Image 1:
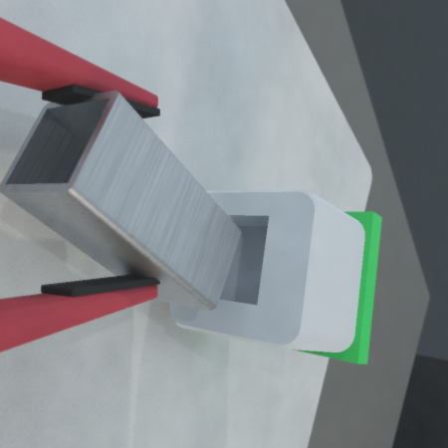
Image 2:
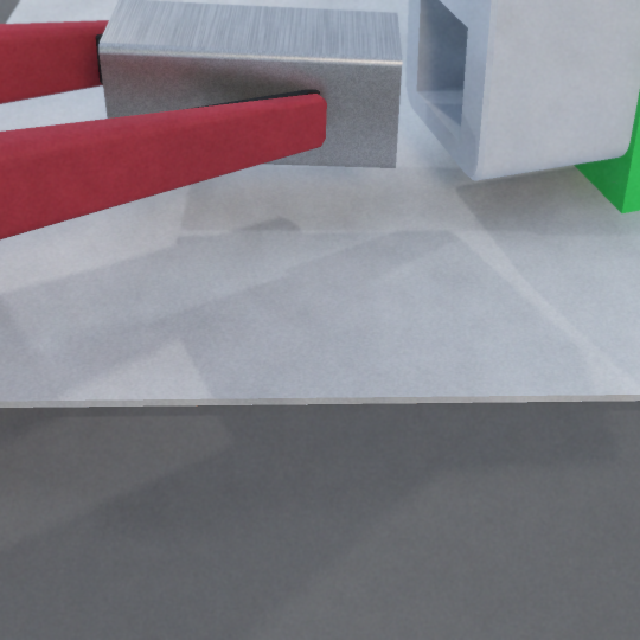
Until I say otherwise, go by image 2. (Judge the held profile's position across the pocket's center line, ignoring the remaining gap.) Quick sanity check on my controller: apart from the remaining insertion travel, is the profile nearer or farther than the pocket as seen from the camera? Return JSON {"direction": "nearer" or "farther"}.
{"direction": "nearer"}

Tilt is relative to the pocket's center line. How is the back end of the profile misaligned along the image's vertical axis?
Tilted up

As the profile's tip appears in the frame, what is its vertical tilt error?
Tip tilted down

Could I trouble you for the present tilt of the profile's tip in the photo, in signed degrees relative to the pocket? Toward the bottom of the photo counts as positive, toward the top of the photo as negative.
+9°

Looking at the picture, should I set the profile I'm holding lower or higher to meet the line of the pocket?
higher

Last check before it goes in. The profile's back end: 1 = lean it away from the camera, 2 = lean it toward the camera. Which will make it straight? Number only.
2

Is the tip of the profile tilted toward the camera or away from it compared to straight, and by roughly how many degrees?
Toward the camera, 15°

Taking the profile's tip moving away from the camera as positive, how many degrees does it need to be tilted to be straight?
15°
